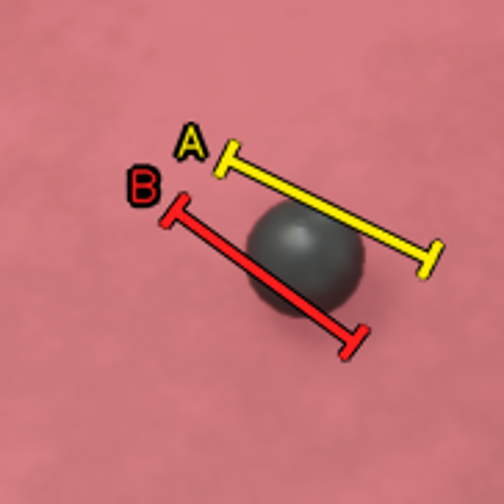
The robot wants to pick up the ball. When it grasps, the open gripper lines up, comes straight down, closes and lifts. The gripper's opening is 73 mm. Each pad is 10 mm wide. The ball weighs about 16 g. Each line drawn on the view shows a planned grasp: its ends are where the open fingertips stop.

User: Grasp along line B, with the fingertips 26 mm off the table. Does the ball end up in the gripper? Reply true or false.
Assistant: false
